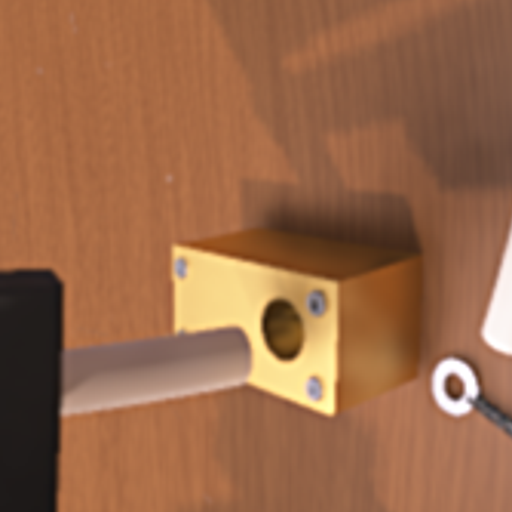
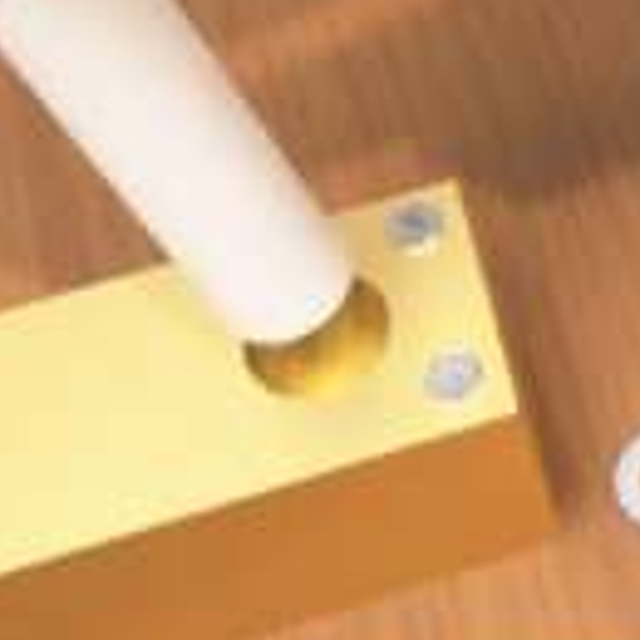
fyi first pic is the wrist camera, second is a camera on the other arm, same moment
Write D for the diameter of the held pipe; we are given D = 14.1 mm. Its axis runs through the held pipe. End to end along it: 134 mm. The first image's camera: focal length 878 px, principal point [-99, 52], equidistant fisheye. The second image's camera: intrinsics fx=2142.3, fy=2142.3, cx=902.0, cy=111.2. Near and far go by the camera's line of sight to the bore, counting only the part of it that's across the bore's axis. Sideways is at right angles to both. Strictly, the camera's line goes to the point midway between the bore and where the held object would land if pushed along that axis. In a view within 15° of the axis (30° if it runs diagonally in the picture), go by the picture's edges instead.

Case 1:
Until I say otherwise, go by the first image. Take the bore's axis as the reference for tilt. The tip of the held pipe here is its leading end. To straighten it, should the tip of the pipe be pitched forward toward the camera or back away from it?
The tip should be pitched back away from the camera.
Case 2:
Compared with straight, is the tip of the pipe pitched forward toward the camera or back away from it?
The tip is pitched forward toward the camera.
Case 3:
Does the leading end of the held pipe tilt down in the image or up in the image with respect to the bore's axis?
Down
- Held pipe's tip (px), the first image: [236, 354]
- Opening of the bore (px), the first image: [282, 330]
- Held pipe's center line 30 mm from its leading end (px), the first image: [121, 374]
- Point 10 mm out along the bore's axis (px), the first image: [251, 340]
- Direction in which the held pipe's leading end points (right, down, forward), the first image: [0.98, -0.01, 0.19]
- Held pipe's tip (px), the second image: [286, 283]
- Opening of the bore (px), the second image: [316, 334]
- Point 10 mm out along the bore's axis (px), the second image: [292, 286]
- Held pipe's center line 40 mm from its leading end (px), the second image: [105, 45]
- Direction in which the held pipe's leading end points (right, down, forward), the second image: [0.17, 0.59, 0.79]
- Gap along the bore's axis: 14 mm
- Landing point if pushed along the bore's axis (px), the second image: [320, 353]
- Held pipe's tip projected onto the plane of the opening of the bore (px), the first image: [281, 340]
